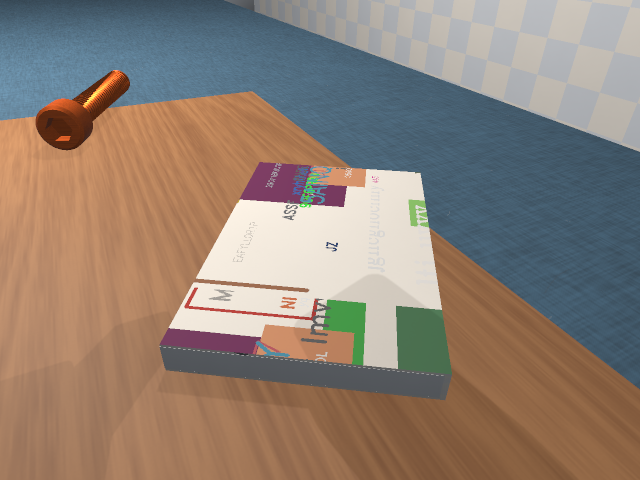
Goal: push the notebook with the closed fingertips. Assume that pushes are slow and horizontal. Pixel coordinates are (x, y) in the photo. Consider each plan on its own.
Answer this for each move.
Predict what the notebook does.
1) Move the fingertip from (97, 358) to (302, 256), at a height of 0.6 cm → It slides, and turns counterclockwise by about 15° (seen from above).
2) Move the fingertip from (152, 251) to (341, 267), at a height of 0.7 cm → It slides, and turns counterclockwise by about 25° (seen from above).
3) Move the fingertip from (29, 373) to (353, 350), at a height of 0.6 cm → It slides, and turns counterclockwise by about 30° (seen from above).
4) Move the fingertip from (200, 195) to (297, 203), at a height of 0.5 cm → It slides, and turns clockwise by about 20° (seen from above).
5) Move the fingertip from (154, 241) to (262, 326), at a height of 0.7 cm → It slides, and turns counterclockwise by about 25° (seen from above).
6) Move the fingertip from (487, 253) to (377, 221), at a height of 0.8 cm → It slides, and turns counterclockwise by about 20° (seen from above).
